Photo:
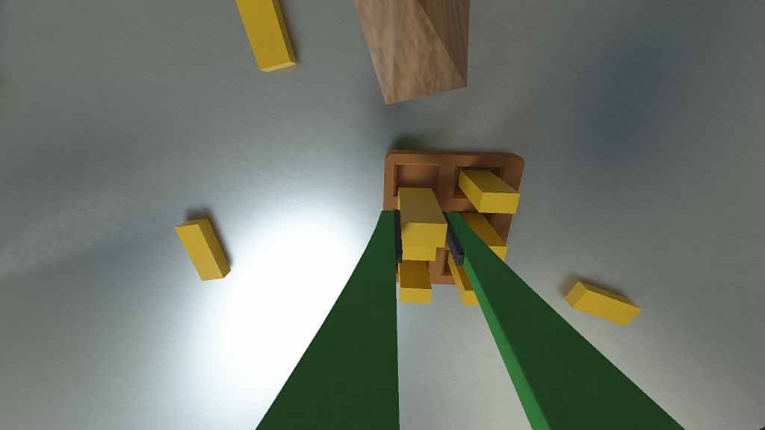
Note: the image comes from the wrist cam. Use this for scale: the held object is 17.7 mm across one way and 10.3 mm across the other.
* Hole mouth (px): (417, 180)
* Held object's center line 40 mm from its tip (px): (421, 229)
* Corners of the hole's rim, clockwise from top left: (397, 165), (440, 166), (436, 195), (395, 194)
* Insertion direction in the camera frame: [0.05, -0.40, 0.92]
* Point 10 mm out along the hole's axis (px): (418, 185)
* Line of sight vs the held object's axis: 20 degrees
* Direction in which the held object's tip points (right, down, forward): [0.05, -0.40, 0.92]
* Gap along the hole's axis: 21.6 mm
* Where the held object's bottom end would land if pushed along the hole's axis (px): (411, 185)
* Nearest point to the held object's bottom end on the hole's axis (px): (420, 191)
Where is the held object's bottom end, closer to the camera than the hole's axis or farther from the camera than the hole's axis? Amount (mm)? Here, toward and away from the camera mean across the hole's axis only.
Farther, 2.1 mm
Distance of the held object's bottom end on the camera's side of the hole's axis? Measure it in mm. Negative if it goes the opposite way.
-2.1
